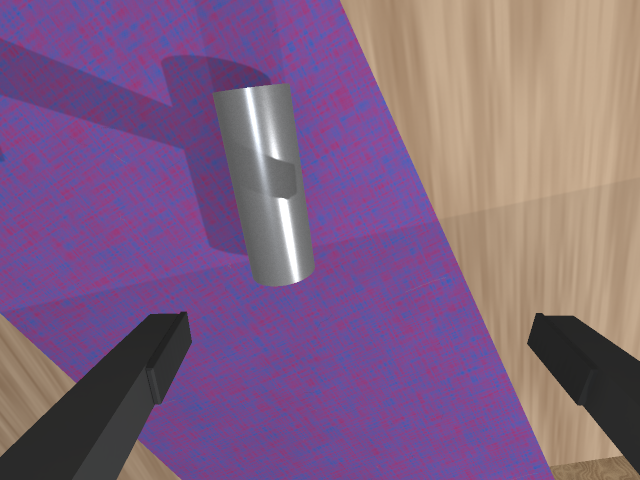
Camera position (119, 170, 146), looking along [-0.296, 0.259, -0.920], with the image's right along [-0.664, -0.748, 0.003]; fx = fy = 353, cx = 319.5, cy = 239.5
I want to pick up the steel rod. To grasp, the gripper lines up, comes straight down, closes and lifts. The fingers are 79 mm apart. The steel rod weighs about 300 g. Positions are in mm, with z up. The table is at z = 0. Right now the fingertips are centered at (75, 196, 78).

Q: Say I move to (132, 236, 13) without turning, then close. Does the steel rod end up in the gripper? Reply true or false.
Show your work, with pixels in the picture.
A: Open fingertips: (62, 186) and (269, 187)
Their height above the table: 13 mm
Way in: a finger hits the steel rod at (265, 205).
Answer: false

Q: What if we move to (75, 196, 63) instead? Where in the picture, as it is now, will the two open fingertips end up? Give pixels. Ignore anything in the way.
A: (208, 292) and (500, 293)

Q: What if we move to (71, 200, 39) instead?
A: (230, 267) and (463, 269)

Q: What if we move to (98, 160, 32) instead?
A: (259, 123) and (515, 125)

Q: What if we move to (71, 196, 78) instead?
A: (202, 336) and (538, 337)
